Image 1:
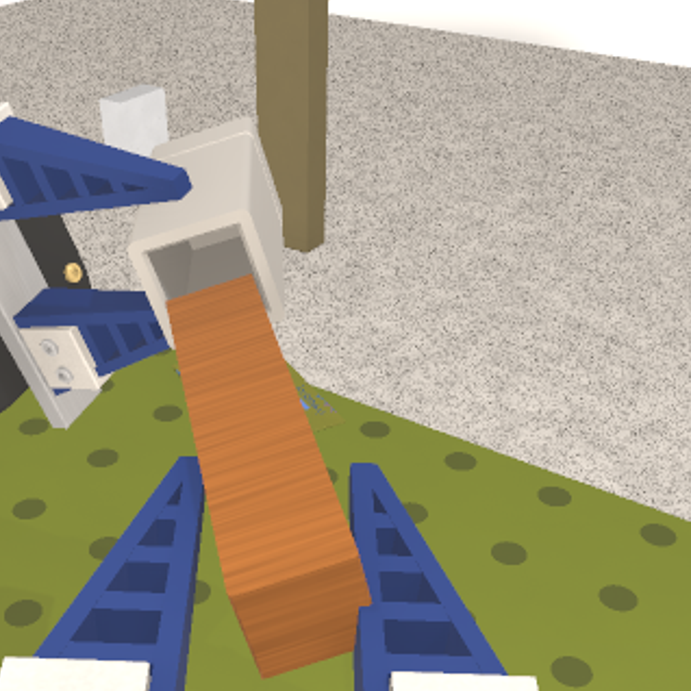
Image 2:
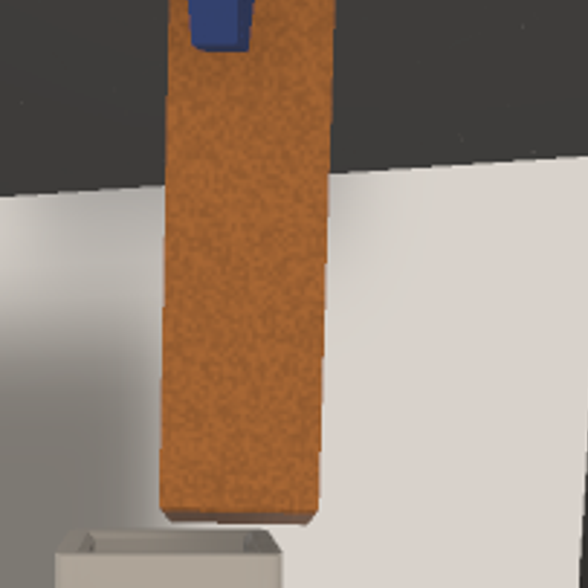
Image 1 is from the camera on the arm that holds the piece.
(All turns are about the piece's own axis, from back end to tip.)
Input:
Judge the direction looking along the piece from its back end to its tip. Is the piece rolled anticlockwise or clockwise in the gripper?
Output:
Anticlockwise

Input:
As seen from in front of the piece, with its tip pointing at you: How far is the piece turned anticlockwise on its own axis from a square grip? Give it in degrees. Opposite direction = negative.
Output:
-16.3
